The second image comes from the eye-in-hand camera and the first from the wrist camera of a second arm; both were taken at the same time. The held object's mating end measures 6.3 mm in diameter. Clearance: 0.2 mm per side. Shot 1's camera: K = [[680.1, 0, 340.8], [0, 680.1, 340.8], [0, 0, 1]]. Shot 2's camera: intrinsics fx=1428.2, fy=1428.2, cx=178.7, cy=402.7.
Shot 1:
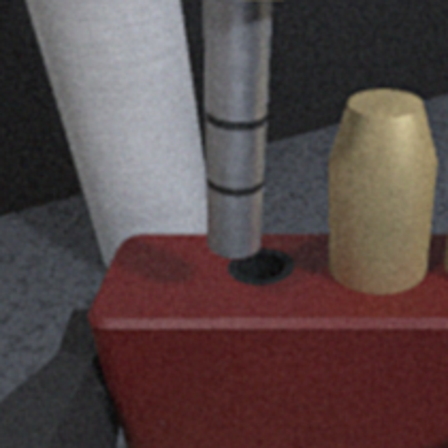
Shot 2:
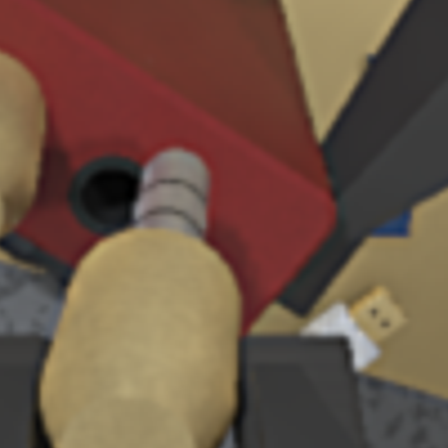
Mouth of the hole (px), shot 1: (261, 266)
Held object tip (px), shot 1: (233, 249)
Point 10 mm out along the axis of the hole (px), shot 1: (255, 200)
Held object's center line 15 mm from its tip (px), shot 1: (235, 131)
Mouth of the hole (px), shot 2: (112, 197)
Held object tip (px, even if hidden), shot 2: (177, 178)
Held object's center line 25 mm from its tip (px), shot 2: (158, 282)
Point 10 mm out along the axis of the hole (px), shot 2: (110, 240)
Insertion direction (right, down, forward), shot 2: [-0.02, -0.54, 0.84]
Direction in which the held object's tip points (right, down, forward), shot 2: [0.06, -0.47, 0.88]
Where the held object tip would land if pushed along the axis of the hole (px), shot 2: (176, 146)
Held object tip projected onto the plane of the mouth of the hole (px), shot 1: (239, 301)

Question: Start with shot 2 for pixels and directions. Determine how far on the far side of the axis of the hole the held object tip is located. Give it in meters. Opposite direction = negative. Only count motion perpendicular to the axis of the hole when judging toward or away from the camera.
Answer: -0.006

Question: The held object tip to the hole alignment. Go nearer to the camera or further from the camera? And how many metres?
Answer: 0.006 m further

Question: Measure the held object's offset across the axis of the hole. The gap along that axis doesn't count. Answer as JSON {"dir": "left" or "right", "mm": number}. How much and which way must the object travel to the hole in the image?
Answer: {"dir": "left", "mm": 6}

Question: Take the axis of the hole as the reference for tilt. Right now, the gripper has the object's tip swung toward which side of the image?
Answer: Right

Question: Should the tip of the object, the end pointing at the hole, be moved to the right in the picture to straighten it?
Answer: No

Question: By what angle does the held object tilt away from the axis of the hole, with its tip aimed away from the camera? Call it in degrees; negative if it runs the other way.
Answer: 5

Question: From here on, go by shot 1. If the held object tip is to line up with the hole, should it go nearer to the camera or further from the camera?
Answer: Further

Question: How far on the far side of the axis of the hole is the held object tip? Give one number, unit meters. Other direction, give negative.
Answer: -0.008
